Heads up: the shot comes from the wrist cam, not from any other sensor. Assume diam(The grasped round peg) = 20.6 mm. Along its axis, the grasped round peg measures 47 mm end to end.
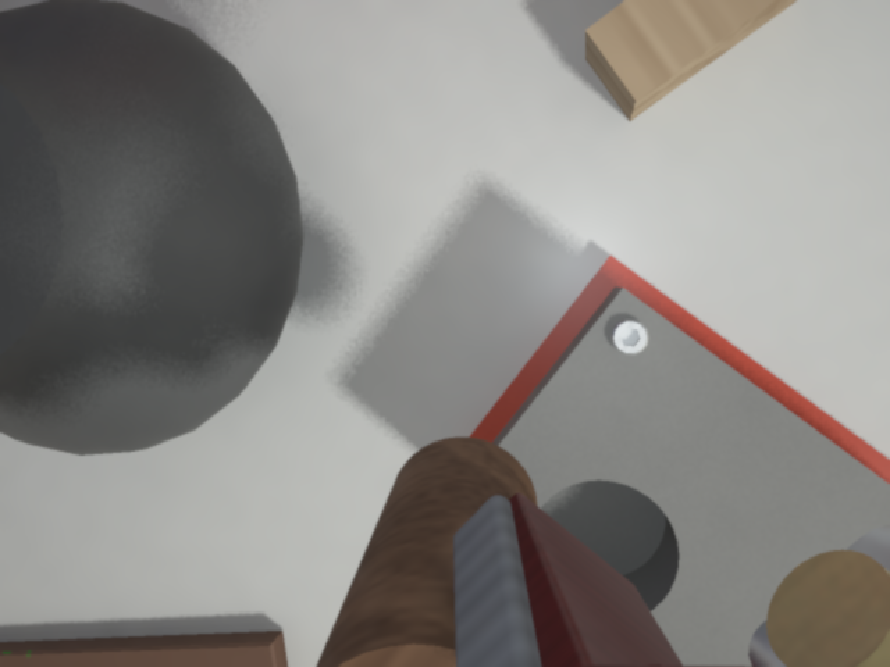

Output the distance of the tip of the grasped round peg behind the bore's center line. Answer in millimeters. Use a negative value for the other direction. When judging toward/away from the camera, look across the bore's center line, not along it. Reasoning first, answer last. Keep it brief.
Tip at [463, 507], bore at [601, 552]
Gap along the axis ≈ 19.4 mm
Pushed straight in, it lands at [482, 470]
Its miss has a component of 55.2 px toward the viewer
Scale that way ≈ 5.89 px/mm
Offset = 55.2 / 5.89 = 9.4 mm
Final answer: -9.4
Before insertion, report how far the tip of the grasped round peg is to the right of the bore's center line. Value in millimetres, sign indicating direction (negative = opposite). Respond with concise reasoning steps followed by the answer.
Tip at [463, 507], bore at [601, 552]
Gap along the axis ≈ 19.4 mm
Pushed straight in, it lands at [482, 470]
Its miss has a component of 131.3 px to the left
Scale that way ≈ 6.17 px/mm
Offset = 131.3 / 6.17 = 21.3 mm
Final answer: -21.3
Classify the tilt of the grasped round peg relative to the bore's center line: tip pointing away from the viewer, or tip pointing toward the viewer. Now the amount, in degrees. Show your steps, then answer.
If it were straight, the grasped round peg would be seen about 21° from end-on
It's seen about 24° from end-on
Its tail end leans 24 - 21 = 3° away from the viewer, so its tip points toward the viewer
Final answer: 3° toward
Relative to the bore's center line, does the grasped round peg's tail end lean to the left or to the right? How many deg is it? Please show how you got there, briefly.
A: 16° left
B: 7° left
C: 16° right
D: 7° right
Tip at [463, 507]
30 mm back along its center line: [444, 635]
If it were straight, that would be at [411, 607]
The difference has a component of 37.3 px to the right
At about 10.31 px/mm, that's 37.3 / 10.31 = 3.6 mm
Its tail end leans asin(3.6 / 30) = 7° that way, so its tip points to the left
Final answer: D
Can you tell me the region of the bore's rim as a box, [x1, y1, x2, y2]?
[527, 480, 679, 624]
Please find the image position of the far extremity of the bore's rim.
[588, 622]
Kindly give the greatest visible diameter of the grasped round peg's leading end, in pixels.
148
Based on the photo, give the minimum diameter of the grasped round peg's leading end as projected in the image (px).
138
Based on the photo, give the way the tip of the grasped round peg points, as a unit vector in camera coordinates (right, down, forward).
[0.09, -0.16, 0.98]
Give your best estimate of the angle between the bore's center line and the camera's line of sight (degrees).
21
